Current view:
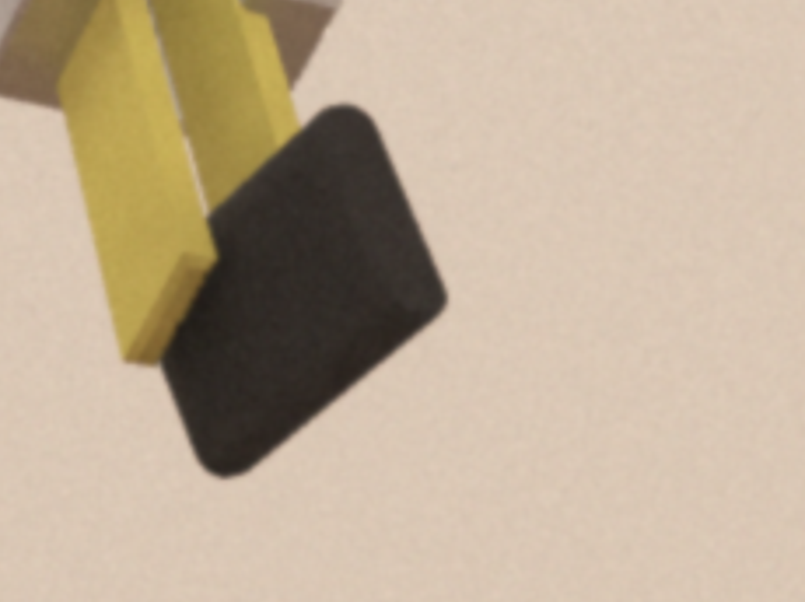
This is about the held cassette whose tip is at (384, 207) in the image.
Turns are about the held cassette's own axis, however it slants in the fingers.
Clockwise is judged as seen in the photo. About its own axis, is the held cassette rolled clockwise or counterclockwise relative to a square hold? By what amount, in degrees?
counterclockwise, 22°
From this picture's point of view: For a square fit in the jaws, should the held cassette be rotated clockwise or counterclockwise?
clockwise
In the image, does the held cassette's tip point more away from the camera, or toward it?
toward
